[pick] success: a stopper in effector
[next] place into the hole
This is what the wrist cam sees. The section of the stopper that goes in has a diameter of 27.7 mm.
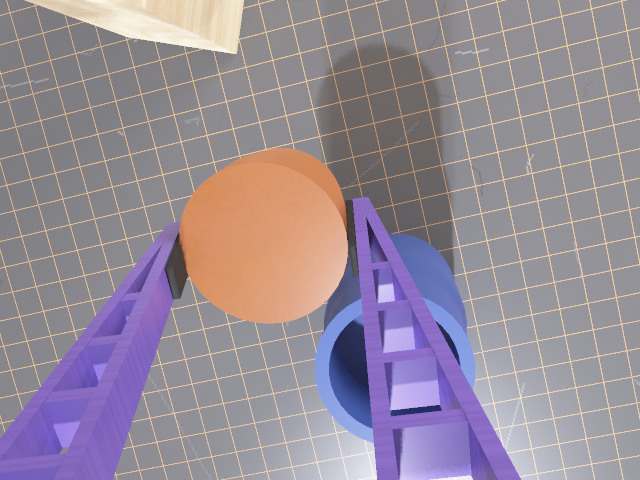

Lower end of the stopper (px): [284, 206]
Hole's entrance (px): [394, 370]
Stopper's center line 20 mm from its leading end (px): [266, 239]
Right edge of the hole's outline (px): [460, 372]
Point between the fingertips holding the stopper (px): [270, 224]
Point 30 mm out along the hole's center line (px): [393, 424]
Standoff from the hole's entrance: 9.1 mm
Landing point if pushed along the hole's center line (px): [291, 202]
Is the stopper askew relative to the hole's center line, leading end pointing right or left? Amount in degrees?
Right, 1 degree
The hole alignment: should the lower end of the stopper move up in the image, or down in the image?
Down
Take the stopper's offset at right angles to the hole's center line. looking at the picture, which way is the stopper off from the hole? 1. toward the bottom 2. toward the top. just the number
2
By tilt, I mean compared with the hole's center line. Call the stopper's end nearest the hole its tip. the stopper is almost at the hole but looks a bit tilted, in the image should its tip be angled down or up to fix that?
its tip should be angled down.
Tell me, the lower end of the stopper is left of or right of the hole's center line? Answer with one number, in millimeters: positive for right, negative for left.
-22.4
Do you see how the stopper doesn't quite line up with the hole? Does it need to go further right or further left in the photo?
It needs to go further right.
